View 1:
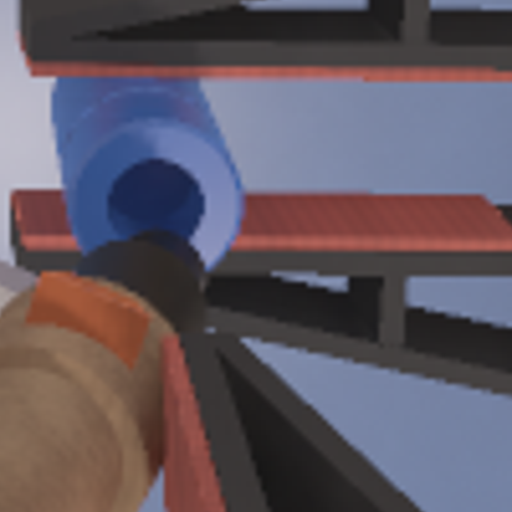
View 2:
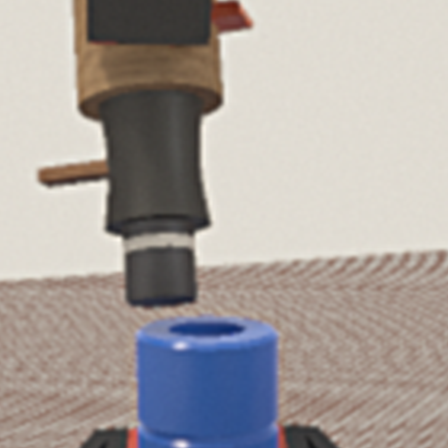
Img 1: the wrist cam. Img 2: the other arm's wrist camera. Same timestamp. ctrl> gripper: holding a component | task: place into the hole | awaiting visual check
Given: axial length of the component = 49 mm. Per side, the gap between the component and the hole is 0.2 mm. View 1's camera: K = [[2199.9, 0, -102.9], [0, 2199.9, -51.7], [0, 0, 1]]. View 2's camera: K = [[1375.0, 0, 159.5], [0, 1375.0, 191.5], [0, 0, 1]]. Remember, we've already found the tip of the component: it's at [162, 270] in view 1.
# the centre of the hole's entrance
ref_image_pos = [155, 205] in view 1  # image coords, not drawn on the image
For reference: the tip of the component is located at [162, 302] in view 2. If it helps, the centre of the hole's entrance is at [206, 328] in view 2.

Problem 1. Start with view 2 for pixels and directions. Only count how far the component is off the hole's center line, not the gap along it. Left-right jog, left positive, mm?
-3.5 mm

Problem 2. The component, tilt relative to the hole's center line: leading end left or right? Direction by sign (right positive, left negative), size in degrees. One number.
+3

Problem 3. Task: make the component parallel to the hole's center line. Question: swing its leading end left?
yes

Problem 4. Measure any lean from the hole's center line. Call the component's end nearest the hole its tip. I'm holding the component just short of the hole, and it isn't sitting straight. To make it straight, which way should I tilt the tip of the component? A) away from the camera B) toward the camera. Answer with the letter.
A

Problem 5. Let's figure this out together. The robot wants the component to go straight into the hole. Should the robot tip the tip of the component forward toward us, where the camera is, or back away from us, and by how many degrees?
Back away from us, 20 degrees.
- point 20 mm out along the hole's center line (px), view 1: [189, 322]
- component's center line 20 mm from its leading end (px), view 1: [67, 406]
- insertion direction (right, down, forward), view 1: [0.02, -0.20, 0.98]
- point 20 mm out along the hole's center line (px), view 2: [205, 75]
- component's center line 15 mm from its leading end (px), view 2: [151, 120]
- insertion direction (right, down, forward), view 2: [0.01, 0.99, 0.11]
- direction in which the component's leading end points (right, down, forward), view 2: [0.06, 0.97, -0.24]
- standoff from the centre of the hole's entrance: 2.2 mm
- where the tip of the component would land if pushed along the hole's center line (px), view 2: [162, 330]
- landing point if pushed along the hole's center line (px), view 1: [159, 258]
